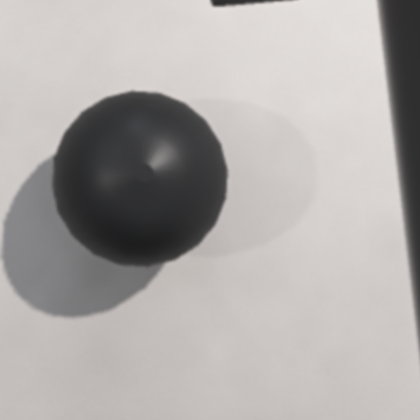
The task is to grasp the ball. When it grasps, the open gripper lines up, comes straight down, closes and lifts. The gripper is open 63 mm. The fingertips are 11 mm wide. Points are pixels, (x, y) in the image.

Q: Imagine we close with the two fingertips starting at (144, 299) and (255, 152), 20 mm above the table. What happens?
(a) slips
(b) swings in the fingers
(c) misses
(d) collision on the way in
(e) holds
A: a
